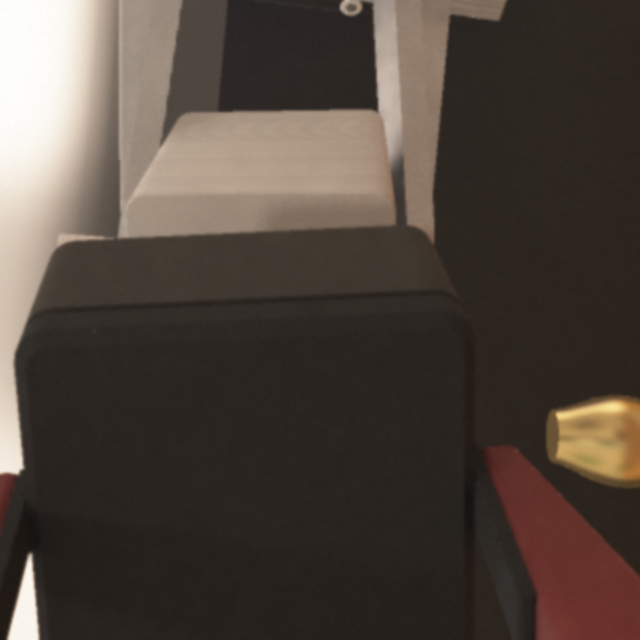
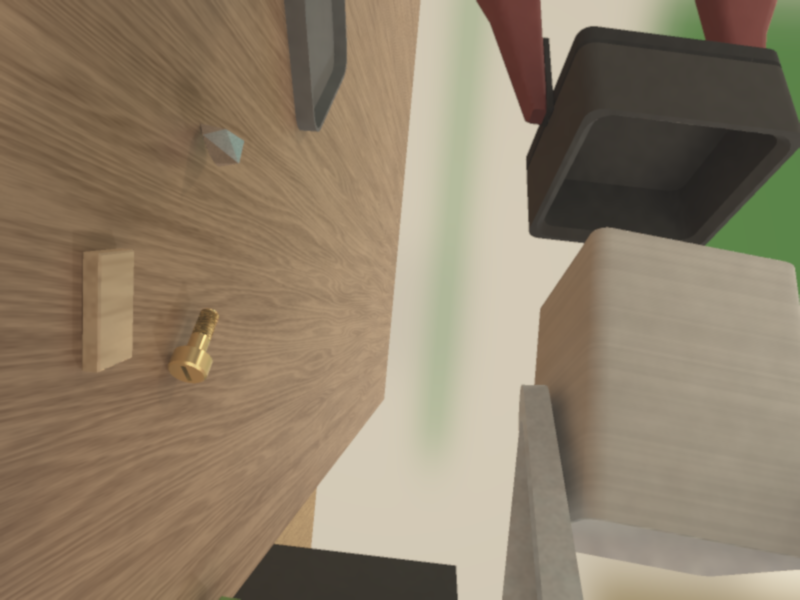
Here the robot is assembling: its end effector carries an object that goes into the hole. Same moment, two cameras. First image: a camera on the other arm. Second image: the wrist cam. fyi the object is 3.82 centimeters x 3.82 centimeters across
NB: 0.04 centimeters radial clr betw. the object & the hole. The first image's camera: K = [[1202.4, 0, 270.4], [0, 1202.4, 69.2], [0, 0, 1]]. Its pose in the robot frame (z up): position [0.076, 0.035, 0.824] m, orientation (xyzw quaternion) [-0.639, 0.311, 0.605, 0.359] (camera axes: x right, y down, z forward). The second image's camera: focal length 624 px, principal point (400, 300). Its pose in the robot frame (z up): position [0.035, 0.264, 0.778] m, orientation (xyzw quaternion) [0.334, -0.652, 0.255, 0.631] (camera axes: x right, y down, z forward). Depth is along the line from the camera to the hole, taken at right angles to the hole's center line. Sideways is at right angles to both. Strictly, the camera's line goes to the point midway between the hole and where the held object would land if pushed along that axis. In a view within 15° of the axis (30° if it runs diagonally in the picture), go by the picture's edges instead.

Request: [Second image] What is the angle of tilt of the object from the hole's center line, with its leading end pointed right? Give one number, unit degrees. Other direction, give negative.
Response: +6

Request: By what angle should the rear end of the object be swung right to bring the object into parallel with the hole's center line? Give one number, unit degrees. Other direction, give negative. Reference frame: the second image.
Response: +6

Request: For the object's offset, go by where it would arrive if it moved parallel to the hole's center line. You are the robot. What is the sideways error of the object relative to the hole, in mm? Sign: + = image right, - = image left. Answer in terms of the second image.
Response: -2.6 mm

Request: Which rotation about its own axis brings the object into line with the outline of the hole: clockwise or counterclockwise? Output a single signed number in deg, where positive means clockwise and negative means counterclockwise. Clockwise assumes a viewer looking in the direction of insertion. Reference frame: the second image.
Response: 0

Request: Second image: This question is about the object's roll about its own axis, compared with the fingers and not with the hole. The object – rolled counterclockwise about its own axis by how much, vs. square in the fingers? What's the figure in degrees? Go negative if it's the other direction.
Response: -10
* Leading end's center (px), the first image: (262, 321)
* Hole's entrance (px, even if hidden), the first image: (248, 408)
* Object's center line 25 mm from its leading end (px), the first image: (273, 261)
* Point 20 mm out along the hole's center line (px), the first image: (245, 336)
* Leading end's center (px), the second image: (652, 291)
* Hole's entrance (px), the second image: (650, 192)
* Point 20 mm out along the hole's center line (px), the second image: (662, 266)
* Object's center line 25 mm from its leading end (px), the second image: (653, 405)
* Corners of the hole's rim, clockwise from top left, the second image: (599, 120), (786, 143), (689, 247), (541, 231)
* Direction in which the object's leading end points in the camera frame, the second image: [0.17, -0.88, 0.45]
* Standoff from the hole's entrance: 26.0 mm
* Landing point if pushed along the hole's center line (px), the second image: (637, 192)
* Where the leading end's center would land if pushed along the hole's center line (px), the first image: (270, 412)

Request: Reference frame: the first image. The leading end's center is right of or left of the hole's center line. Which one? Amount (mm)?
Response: 2.6 mm right

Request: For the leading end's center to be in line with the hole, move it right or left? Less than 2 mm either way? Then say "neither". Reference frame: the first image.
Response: Left
